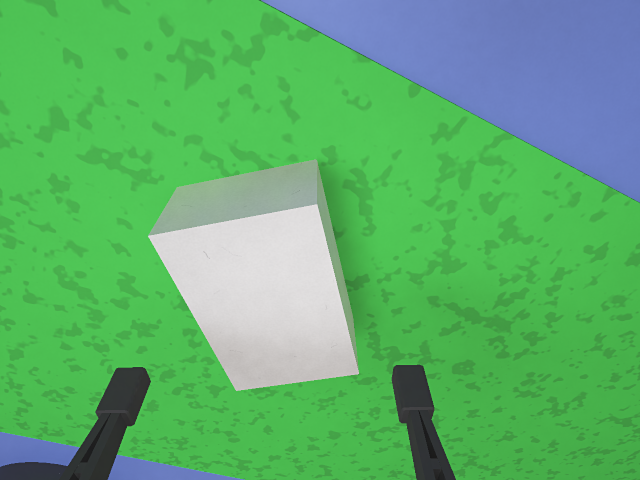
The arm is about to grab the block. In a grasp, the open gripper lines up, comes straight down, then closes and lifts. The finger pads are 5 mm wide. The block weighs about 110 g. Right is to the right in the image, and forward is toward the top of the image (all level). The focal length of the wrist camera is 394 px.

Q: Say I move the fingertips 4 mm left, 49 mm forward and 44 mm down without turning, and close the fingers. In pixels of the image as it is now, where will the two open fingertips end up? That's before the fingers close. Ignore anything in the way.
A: (145, 169) and (375, 168)

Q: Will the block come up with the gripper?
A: No.
